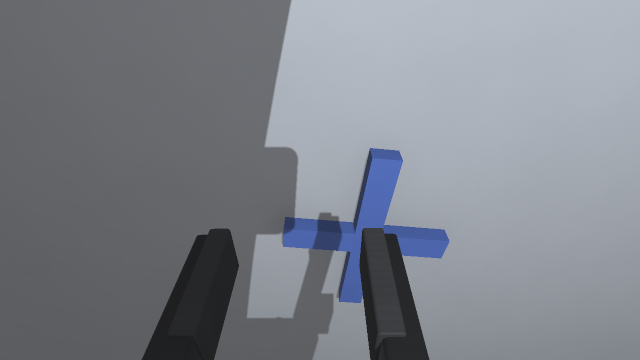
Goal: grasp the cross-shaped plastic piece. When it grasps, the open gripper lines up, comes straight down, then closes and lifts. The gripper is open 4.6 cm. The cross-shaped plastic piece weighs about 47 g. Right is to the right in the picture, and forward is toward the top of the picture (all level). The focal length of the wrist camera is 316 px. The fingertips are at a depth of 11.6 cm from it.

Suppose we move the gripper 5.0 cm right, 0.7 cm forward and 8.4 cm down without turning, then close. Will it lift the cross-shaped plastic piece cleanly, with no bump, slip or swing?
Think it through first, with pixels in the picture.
Open fingertips: [353, 129] and [434, 128]
Their height above the table: 0.6 cm
Way in: clear.
Between the pads: nothing. They close 0.7 cm to the side of it.
Answer: No
